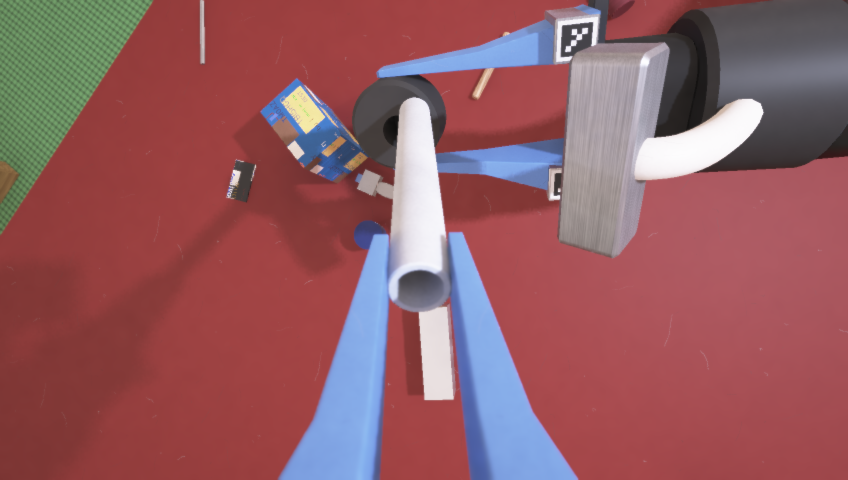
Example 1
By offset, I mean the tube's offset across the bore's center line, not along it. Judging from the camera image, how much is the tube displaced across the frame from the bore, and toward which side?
9.2 mm toward the right
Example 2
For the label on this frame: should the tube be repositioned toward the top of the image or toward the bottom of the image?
Bottom
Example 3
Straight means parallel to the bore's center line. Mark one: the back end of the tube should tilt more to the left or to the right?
left
